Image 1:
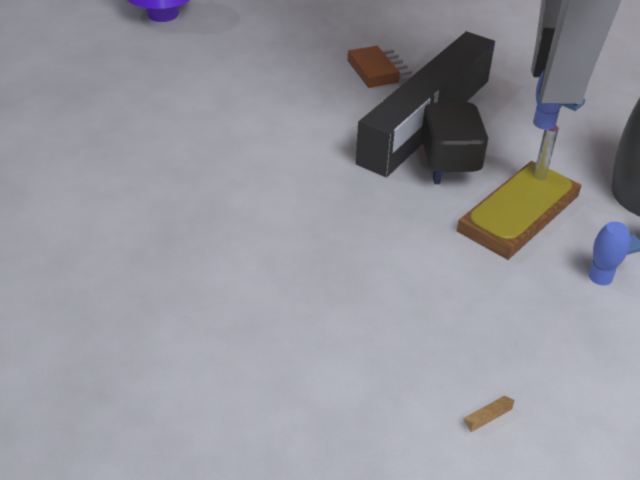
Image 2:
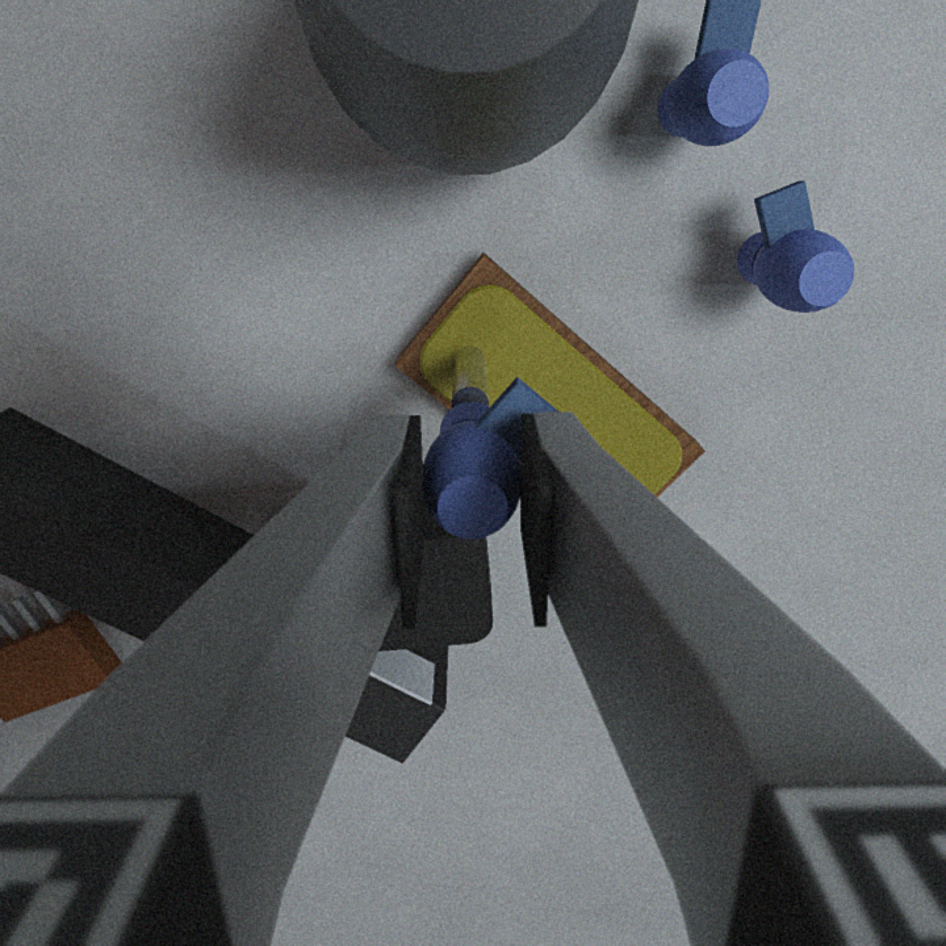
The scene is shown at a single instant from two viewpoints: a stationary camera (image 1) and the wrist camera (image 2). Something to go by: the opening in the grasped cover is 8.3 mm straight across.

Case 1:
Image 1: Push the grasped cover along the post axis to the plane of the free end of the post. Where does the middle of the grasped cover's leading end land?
(543, 127)

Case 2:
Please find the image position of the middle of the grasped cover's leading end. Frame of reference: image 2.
(471, 431)

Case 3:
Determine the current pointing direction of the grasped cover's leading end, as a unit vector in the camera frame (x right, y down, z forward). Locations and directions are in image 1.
[-0.02, 0.74, 0.67]

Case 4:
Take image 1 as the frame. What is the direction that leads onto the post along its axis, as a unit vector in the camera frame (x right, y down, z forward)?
[-0.02, 0.74, 0.67]

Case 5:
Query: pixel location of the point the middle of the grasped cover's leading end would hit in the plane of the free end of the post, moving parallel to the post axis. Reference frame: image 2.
(471, 427)

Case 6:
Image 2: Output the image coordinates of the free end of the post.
(470, 404)

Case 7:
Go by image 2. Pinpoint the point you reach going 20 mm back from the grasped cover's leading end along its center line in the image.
(471, 468)

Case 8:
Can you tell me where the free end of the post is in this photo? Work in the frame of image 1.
(551, 127)

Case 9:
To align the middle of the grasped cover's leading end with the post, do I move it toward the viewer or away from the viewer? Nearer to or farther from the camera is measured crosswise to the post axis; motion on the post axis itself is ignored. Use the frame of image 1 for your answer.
away

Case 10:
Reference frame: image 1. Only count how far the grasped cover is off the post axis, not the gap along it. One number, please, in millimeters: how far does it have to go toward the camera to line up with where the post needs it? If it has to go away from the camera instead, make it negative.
-1.6 mm

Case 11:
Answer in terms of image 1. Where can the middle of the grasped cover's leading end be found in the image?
(544, 123)

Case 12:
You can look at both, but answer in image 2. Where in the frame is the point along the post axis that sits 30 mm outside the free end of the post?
(471, 458)

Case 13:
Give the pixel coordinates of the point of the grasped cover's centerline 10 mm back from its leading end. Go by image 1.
(547, 109)
